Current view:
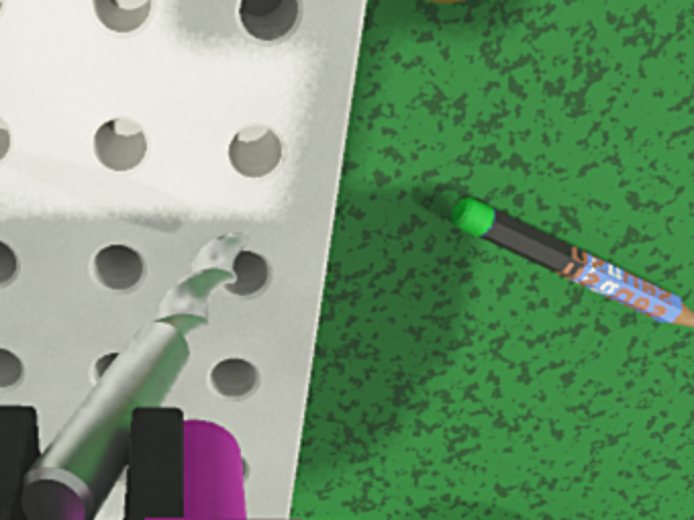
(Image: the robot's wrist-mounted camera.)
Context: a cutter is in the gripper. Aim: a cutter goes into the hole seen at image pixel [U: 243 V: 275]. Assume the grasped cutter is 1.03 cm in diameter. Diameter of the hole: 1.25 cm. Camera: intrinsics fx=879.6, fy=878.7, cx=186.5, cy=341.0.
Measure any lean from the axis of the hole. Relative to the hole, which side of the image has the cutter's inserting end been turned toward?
Right
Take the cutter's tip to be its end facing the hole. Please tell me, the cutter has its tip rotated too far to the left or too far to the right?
Too far to the right.
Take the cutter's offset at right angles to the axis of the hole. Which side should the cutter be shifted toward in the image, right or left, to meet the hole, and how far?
Right, 2 mm
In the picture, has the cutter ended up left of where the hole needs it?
Yes
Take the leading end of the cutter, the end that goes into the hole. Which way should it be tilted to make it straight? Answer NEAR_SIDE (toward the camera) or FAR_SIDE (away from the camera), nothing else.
NEAR_SIDE
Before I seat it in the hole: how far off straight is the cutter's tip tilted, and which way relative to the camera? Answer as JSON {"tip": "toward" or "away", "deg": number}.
{"tip": "away", "deg": 10}
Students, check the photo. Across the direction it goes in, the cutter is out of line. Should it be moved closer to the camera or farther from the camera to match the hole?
Farther
